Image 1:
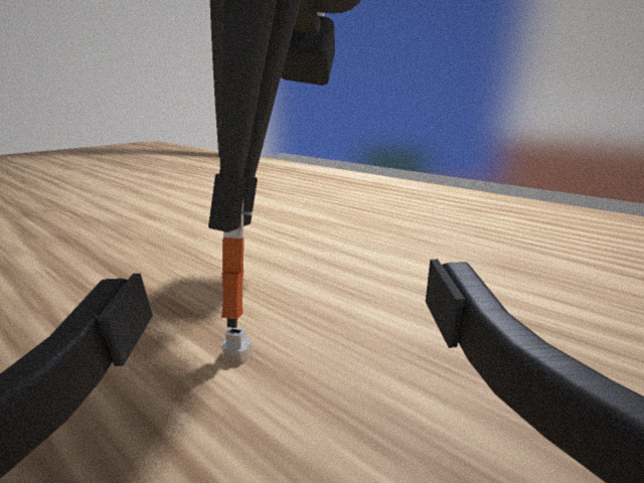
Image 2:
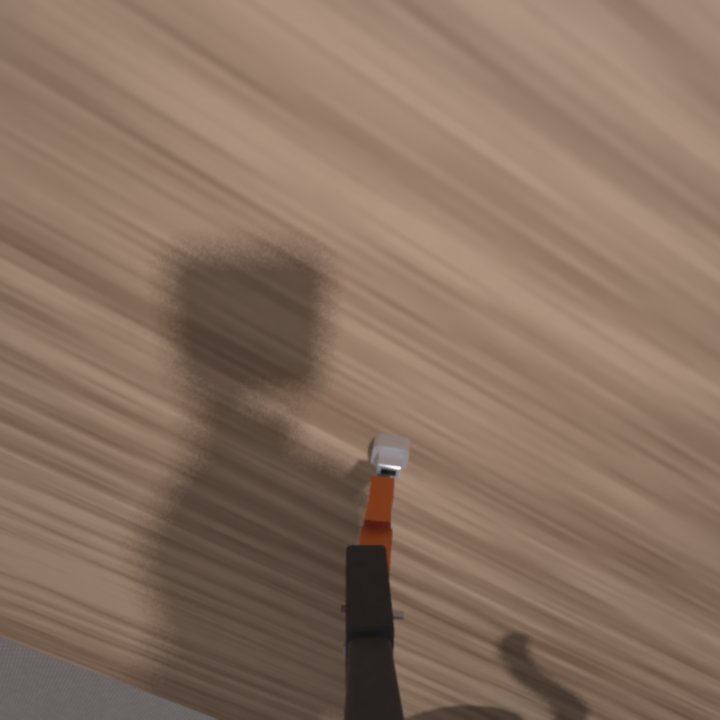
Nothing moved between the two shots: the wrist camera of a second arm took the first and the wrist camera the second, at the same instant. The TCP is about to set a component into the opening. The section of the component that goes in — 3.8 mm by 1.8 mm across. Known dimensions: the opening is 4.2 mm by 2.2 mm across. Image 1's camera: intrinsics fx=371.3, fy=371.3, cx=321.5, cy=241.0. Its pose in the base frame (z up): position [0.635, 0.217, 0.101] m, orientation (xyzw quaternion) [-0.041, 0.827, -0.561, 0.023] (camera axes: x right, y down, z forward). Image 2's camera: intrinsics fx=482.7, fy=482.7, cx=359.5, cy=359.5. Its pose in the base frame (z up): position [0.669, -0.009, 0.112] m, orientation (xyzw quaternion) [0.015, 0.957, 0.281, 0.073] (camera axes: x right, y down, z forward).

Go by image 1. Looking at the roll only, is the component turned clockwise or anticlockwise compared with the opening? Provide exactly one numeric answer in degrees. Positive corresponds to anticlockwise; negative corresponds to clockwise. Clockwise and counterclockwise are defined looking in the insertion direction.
+6

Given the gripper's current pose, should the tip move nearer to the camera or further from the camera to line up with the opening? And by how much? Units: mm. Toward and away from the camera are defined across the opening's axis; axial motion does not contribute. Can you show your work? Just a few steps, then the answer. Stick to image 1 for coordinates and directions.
Image 1: tip at (232, 326), opening at (235, 331)
Image 2: tip at (383, 476), opening at (388, 472)
Let g be the gap along the axis, d the offset away from image 1's camera, and s the offset to the right in image 1
s ≈ -1.1 mm
In image 1 it looks 1.8 mm out along the axis: 0.82 g + 0.57 d = 1.8
In image 2 it looks 1.3 mm out along the axis: 0.72 g - 0.61 d - 0.32 s = 1.3
Solving: g = 1.8 mm, d = 0.6 mm
Final answer: 0.6 mm nearer

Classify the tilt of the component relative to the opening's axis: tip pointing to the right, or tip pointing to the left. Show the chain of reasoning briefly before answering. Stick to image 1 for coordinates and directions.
Tip at (232, 326)
30 mm back along its center line: (233, 254)
If it were straight, that would be at (225, 259)
The difference has a component of 7.9 px to the right
At about 2.7 px/mm, that's 7.9 / 2.7 = 2.9 mm
Its rear end leans asin(2.9 / 30) = 6° that way, so its tip points to the left
Final answer: Left

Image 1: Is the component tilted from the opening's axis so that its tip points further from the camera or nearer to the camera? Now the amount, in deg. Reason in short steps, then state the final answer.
If it were straight, the component would be seen about 56° from end-on
It's seen about 67° from end-on
Its rear end leans 67 - 56 = 11° further from the camera, so its tip points nearer to the camera
Final answer: 11 degrees nearer
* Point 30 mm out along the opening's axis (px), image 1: (229, 264)
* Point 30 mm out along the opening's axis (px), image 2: (378, 564)
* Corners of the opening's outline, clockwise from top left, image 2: (381, 468), (395, 471), (394, 476), (380, 473)
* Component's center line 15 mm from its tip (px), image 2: (379, 510)
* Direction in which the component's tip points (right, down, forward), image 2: [0.11, -0.36, 0.93]
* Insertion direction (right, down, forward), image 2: [0.13, -0.54, 0.83]
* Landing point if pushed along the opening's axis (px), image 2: (384, 471)
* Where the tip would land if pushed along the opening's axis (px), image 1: (232, 330)

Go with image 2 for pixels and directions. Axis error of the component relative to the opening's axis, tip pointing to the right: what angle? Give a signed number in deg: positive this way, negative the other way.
0
